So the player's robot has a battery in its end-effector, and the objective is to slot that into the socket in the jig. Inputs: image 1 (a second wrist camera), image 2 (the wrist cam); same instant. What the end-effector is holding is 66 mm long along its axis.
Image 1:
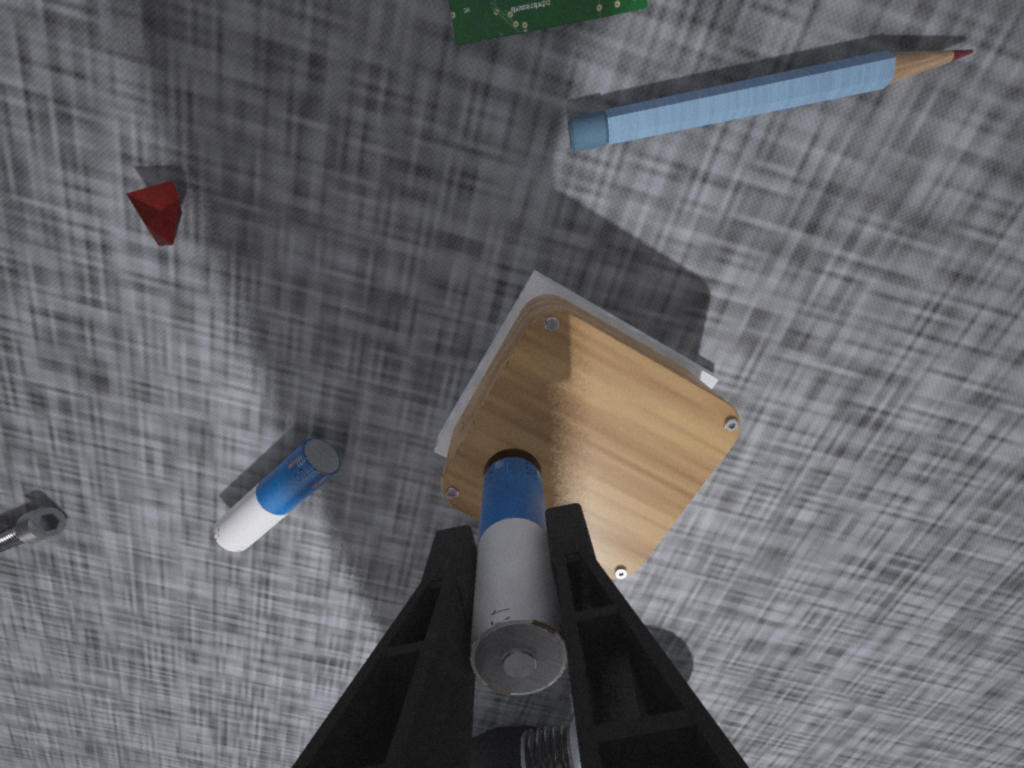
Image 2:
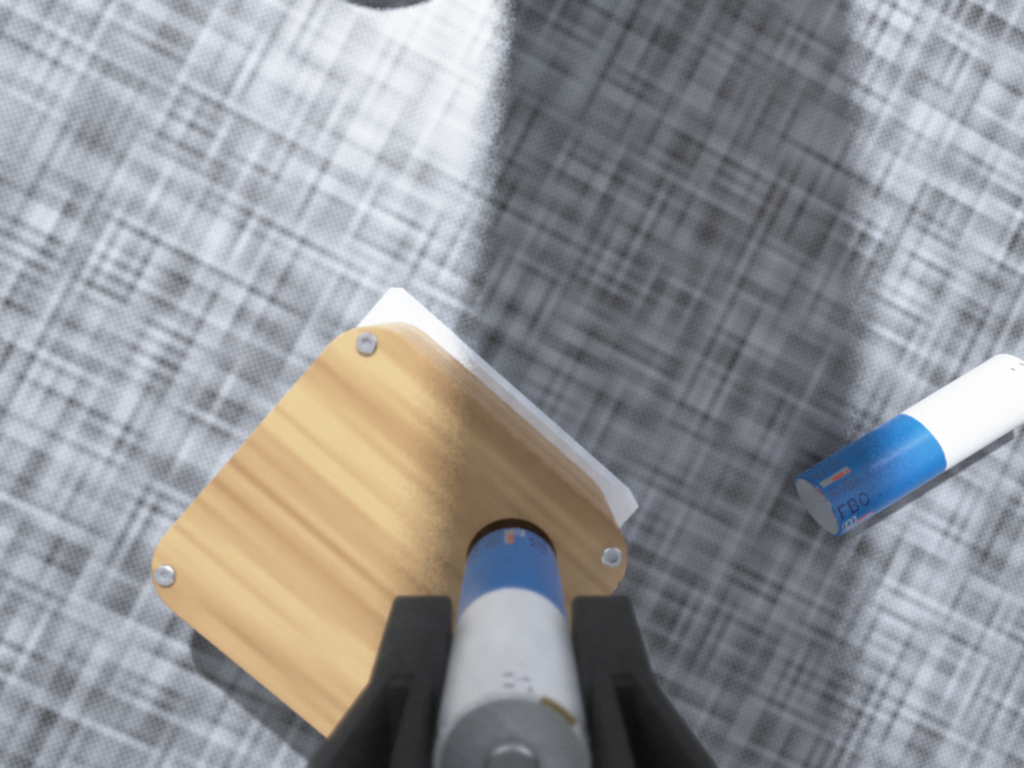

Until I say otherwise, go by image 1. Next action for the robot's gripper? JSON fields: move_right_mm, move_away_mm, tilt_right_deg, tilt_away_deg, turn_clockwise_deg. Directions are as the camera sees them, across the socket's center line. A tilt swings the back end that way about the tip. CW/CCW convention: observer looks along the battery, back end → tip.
{"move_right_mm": 0.1, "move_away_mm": 0.1, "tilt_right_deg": 0, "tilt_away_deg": 0, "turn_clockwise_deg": 0}

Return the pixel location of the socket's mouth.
[512, 475]

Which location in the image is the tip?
[512, 483]

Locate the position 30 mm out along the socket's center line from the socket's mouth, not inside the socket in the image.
[514, 530]

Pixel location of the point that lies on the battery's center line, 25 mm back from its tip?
[514, 531]

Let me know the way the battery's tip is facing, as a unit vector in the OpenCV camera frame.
[-0.02, -0.31, 0.95]

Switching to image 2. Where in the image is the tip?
[512, 573]

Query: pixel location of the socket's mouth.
[511, 563]

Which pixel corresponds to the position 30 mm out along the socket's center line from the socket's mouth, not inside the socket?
[511, 623]

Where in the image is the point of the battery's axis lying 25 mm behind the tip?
[512, 625]

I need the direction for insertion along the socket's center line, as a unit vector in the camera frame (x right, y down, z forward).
[0.00, -0.11, 0.99]

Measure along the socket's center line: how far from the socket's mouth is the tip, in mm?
5.5 mm

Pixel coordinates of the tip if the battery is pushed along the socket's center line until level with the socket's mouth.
[512, 563]

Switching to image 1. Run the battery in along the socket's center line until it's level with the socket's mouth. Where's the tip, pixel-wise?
[512, 474]
